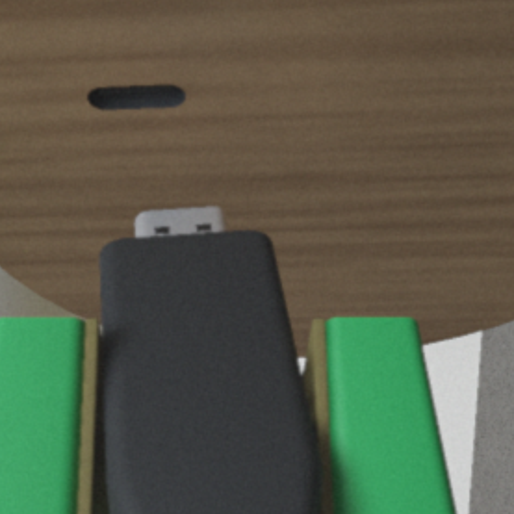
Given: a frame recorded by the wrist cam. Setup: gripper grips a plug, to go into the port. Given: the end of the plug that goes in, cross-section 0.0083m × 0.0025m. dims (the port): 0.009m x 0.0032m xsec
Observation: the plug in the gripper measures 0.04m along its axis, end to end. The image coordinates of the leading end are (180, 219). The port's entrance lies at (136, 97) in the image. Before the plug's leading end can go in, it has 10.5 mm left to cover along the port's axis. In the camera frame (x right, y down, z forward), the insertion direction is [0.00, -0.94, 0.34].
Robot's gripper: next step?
Swing the plug's back end 4 degrees left and 23 degrees farther from the camera, pivoting on its leading end. Twist it 3 degrees counterclockwise, as seen from its back end. Shift the plug 4 mm left and 3 mm closer to the camera. Then guide it straight in.
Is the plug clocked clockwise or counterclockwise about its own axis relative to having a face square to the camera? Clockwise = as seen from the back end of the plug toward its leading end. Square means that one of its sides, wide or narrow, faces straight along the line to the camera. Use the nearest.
clockwise
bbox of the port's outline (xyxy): [87, 84, 185, 110]
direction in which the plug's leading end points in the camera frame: [-0.09, -0.73, 0.67]
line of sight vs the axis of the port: 51 degrees
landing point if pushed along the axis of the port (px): (181, 122)
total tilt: 23 degrees
